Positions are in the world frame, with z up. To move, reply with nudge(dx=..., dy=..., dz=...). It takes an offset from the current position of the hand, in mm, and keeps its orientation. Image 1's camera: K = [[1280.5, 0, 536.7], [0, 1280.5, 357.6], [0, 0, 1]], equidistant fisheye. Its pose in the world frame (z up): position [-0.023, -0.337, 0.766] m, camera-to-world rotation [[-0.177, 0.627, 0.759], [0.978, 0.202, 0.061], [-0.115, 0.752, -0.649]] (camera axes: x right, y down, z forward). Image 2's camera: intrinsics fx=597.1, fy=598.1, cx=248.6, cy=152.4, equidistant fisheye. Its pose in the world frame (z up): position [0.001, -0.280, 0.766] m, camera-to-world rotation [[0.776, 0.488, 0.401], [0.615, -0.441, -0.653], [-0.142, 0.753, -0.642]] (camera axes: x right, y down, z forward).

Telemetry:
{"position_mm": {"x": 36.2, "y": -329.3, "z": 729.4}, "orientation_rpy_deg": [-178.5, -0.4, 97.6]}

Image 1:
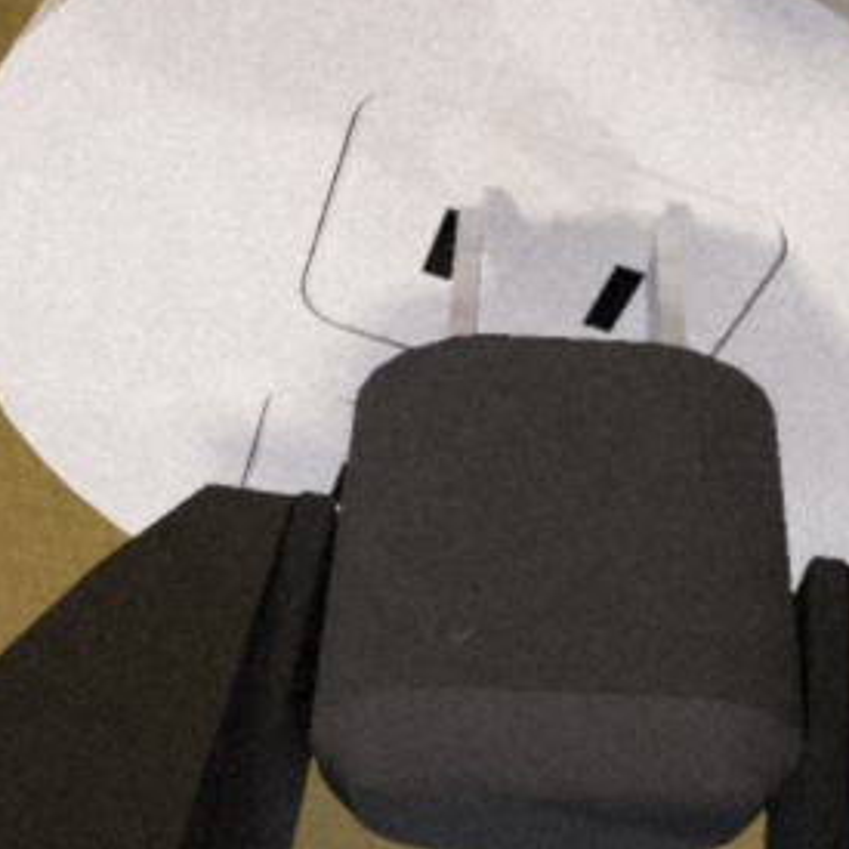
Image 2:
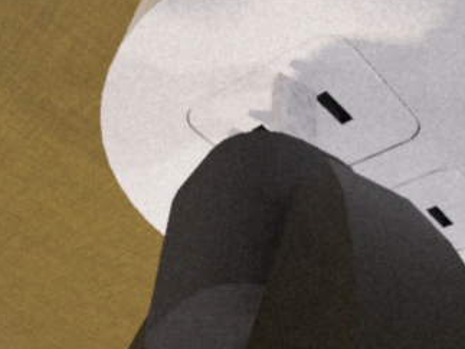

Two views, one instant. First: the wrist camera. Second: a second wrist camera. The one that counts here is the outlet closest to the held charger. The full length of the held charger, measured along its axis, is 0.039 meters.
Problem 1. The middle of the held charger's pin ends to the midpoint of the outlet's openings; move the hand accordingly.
nudge(dx=7.1, dy=-1.5, dz=-3.3)
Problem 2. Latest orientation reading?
[-178.5, -0.4, 97.6]
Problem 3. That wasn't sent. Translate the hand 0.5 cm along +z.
nudge(dx=0.0, dy=0.0, dz=5.0)
